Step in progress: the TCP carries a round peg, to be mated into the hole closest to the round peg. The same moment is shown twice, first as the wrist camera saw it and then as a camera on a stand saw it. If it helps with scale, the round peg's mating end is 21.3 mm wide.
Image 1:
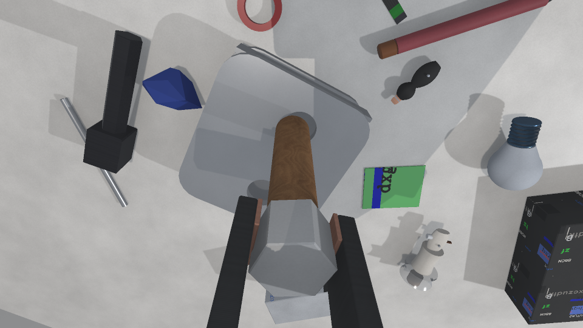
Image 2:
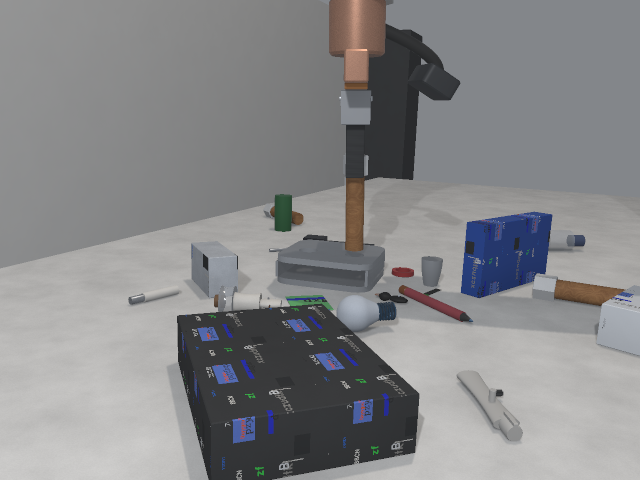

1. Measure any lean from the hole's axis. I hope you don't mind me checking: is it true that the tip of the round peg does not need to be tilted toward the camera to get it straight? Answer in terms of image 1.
Yes
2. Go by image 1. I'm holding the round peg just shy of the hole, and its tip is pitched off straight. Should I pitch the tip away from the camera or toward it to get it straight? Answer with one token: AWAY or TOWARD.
AWAY
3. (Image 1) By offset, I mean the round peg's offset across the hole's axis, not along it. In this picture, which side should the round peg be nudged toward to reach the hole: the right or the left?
It should be nudged toward the right.
